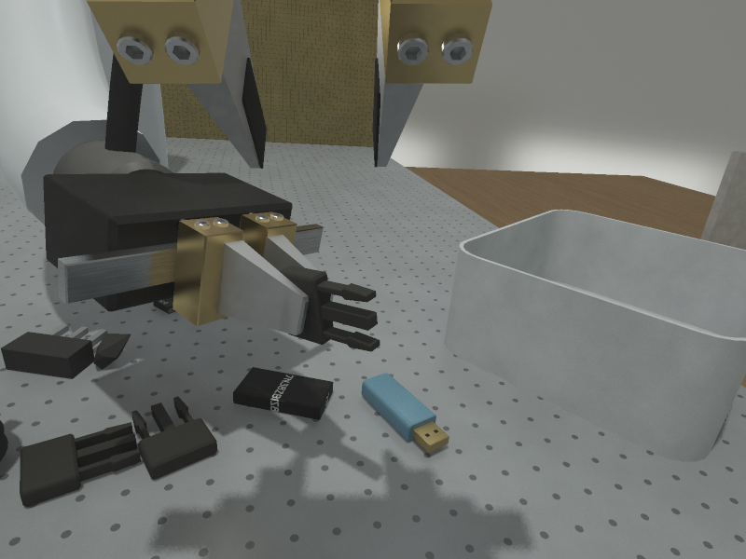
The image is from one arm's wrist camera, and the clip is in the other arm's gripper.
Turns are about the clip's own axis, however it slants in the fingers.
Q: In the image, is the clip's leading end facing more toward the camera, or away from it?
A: Toward
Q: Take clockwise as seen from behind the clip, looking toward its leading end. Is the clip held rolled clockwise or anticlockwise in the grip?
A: Clockwise
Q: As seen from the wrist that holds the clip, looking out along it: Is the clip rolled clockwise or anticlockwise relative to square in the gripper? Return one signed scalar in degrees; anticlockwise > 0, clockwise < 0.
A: -9
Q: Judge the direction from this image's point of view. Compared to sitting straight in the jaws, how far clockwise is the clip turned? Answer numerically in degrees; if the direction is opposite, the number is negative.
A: -9
